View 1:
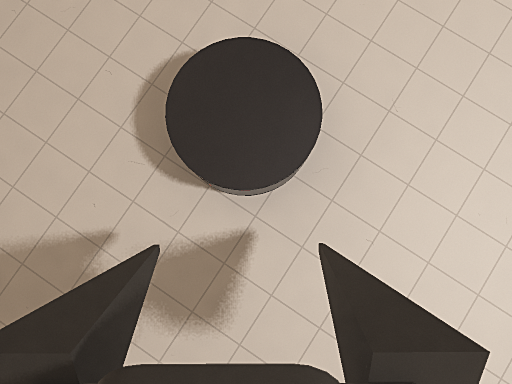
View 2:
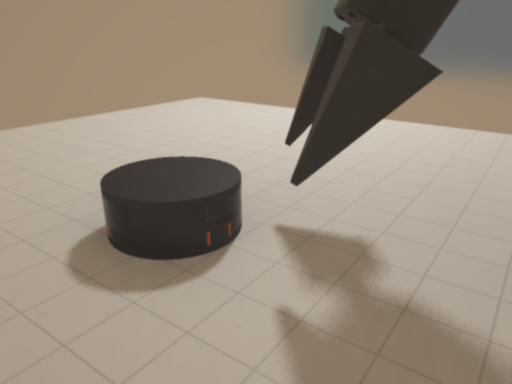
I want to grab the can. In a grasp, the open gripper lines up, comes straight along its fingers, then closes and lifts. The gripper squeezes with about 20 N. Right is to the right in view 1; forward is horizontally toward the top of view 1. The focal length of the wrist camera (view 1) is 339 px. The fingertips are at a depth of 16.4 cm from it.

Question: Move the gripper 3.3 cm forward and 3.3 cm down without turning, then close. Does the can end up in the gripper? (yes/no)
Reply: no
